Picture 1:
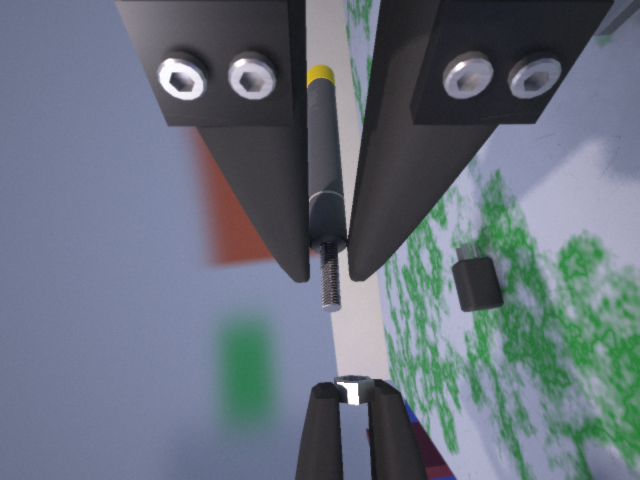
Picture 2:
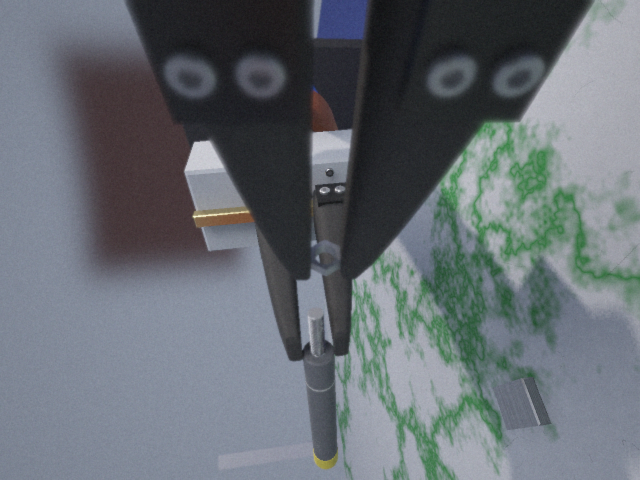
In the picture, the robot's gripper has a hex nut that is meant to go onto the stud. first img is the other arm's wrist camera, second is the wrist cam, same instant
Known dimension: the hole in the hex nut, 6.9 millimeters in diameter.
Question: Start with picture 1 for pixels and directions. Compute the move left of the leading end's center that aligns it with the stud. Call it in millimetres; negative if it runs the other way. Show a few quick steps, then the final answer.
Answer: Leading end at (353, 378), stud at (331, 308)
Gap along the axis ≈ 20.9 mm
Pushed straight on, it lands at (347, 303)
Its miss has a component of 16.5 px right
Scale that way ≈ 3.39 px/mm
Offset = 16.5 / 3.39 = 4.9 mm
Answer: 4.9

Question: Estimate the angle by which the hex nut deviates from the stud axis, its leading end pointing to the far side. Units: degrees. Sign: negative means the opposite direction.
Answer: -23

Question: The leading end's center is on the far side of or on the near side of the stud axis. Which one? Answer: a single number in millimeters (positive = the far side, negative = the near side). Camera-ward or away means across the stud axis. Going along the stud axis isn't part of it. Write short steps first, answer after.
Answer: Picture 1: leading end at (353, 378), stud at (331, 308)
Picture 2: leading end at (325, 261), stud at (315, 312)
Let g be the gap along the axis, d the offset away from picture 1's camera, and s the offset to the right in picture 1
s ≈ 4.9 mm
In picture 1 it looks 18.1 mm out along the axis: 0.92 g + 0.39 d - 0.01 s = 18.1
In picture 2 it looks 16.6 mm out along the axis: 0.67 g - 0.74 d + 0.09 s = 16.6
Solving: g = 20.9 mm, d = -2.9 mm
Answer: -2.9
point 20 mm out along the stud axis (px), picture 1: (335, 378)
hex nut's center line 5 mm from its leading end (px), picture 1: (354, 398)
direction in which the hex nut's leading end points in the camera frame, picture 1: [-0.01, -0.98, 0.18]
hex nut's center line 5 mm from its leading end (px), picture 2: (325, 254)
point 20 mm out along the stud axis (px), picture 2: (312, 271)
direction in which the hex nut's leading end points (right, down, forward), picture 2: [0.01, 0.49, 0.87]
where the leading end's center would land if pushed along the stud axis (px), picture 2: (327, 304)

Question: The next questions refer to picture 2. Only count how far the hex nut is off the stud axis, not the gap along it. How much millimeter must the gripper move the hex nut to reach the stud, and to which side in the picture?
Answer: 4.4 mm to the left

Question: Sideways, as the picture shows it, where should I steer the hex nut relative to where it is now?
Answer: Further left
